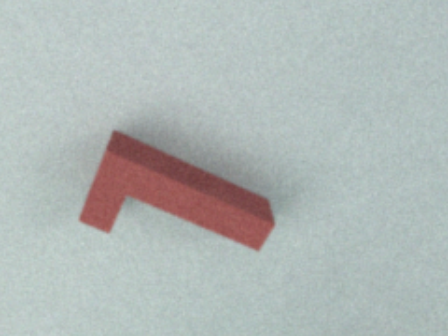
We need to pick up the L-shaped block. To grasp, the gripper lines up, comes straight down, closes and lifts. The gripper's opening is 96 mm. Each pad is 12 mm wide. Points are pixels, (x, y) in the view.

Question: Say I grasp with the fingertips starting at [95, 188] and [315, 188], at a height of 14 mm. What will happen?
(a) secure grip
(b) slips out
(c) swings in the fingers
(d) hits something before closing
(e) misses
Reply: d
